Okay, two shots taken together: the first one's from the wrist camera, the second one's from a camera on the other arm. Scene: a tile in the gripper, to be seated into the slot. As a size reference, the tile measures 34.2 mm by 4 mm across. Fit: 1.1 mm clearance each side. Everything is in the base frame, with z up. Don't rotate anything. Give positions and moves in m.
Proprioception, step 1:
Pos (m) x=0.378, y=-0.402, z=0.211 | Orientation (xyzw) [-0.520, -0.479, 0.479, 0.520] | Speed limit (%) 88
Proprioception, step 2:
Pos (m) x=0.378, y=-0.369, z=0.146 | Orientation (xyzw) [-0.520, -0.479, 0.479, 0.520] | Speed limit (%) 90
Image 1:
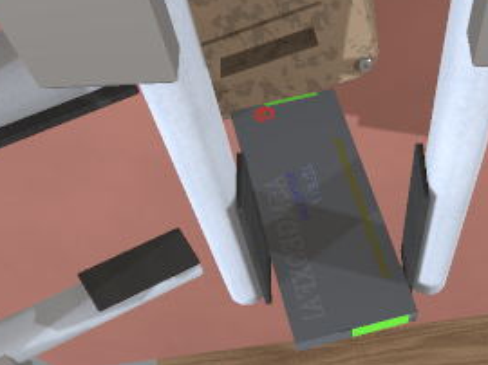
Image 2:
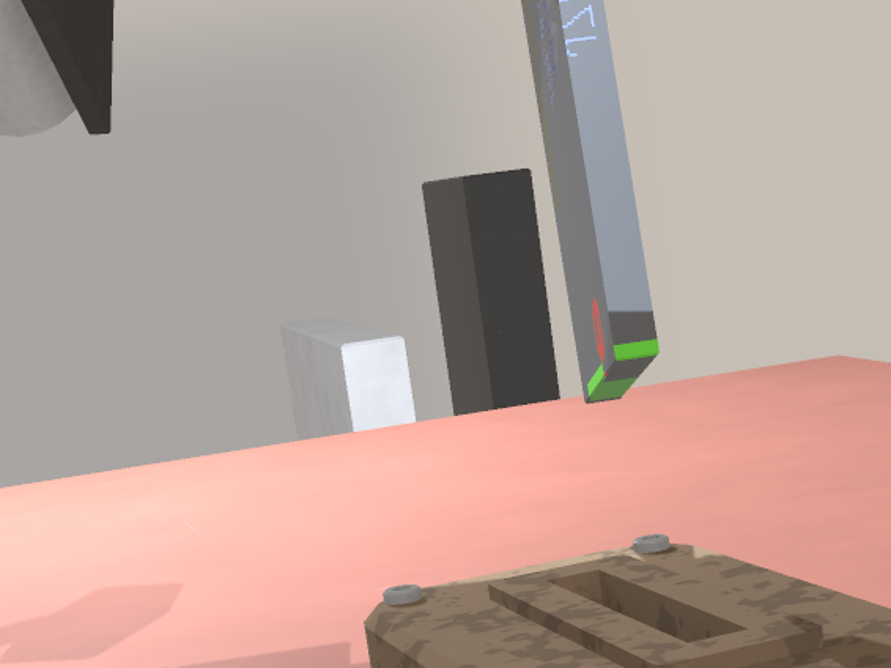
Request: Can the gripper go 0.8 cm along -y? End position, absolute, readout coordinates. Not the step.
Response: x=0.378, y=-0.377, z=0.146
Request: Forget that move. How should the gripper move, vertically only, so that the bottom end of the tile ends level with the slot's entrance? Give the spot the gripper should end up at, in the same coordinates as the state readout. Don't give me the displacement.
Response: x=0.378, y=-0.369, z=0.125
